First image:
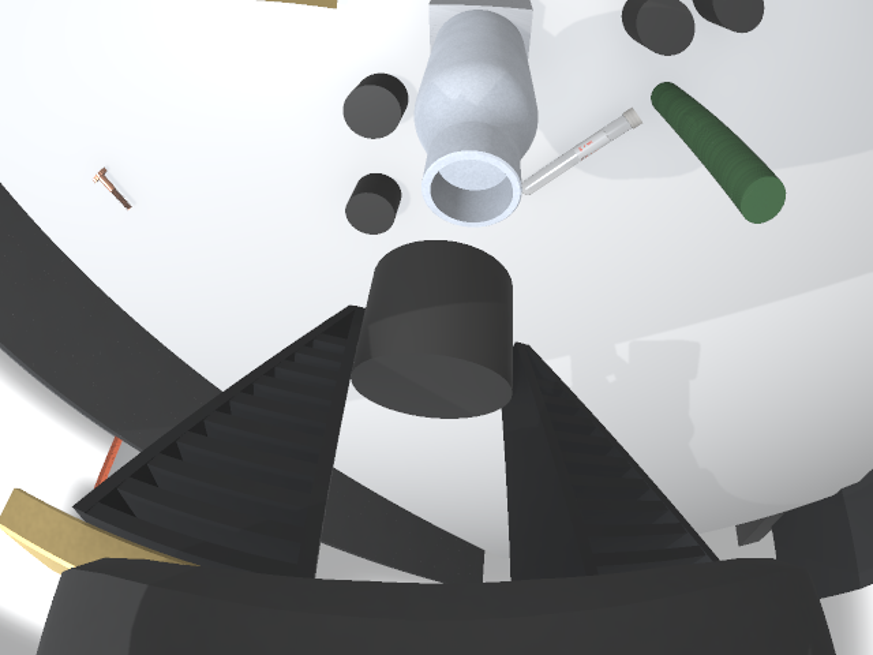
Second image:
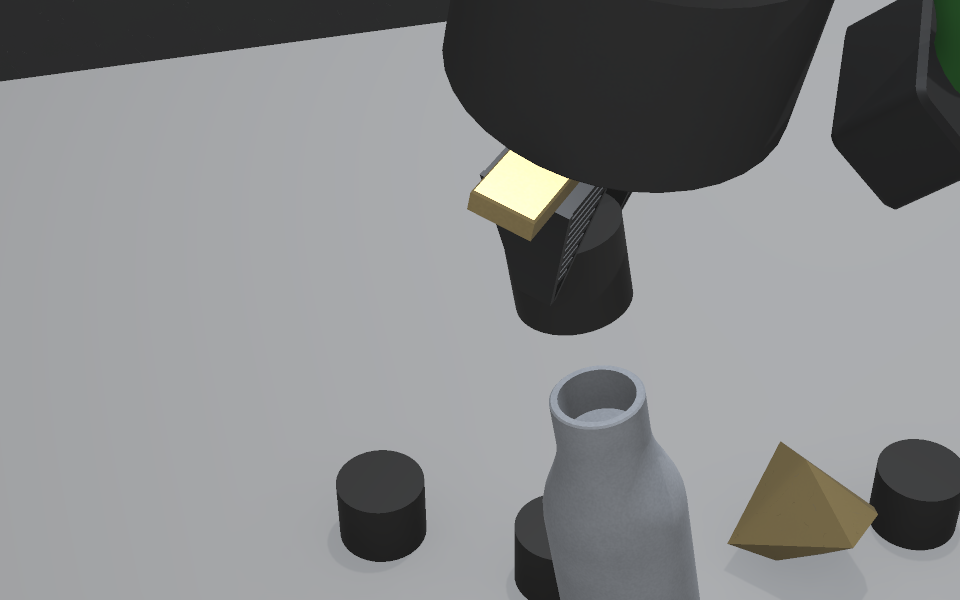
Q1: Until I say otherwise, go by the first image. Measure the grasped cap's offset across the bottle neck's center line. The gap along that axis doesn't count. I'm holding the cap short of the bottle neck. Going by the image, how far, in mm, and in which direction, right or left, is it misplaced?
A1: 5 mm, left
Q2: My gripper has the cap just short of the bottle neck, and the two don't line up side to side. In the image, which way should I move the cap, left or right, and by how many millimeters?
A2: Right, 5 mm
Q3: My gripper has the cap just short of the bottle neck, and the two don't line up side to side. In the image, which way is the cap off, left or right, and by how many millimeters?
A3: Left, 5 mm
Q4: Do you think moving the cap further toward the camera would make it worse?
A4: No
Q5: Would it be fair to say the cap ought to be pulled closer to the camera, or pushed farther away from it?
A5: pulled
